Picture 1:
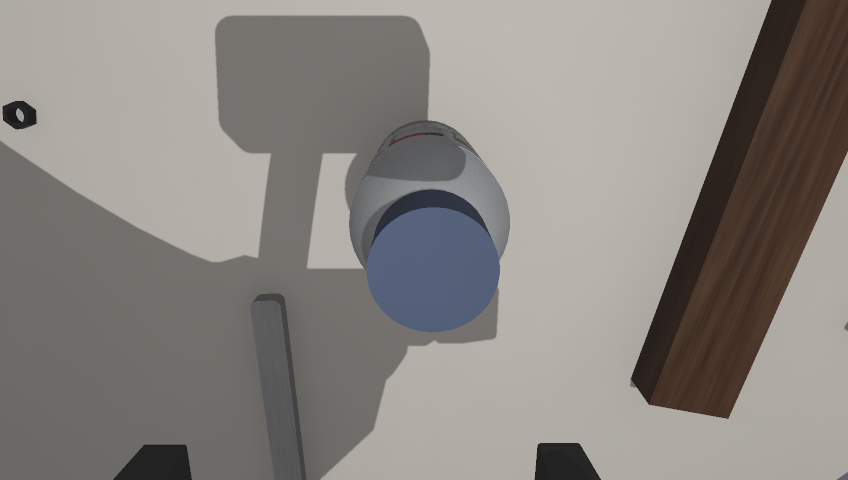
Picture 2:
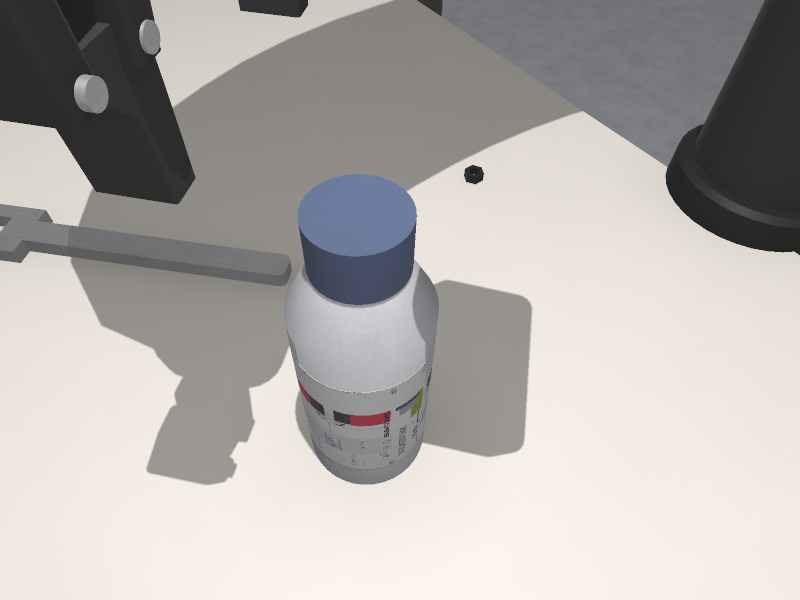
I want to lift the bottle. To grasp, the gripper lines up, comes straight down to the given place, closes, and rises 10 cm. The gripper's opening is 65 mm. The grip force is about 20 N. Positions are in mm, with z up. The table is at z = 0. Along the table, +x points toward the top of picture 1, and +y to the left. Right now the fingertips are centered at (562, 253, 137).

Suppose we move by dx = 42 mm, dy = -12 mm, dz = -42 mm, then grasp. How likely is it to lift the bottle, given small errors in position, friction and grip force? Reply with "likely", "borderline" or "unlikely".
likely
